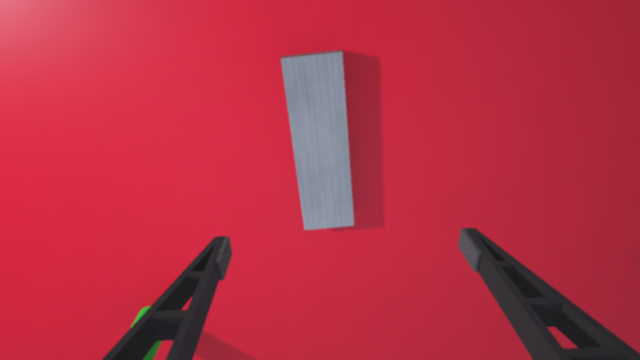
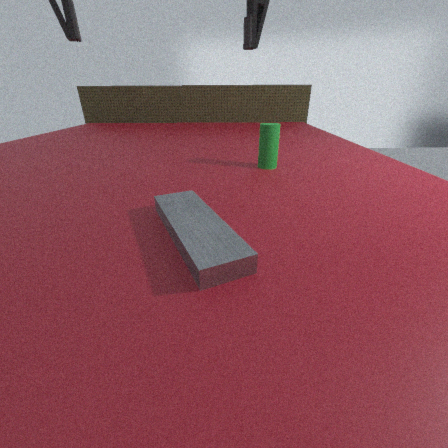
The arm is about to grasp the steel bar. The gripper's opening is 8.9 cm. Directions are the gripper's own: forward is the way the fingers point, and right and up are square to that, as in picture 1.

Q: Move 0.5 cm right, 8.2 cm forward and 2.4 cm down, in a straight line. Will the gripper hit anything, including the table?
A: No.

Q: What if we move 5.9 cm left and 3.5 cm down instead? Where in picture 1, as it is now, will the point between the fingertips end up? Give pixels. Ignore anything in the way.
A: (209, 313)

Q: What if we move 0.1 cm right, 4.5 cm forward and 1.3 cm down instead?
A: (339, 212)
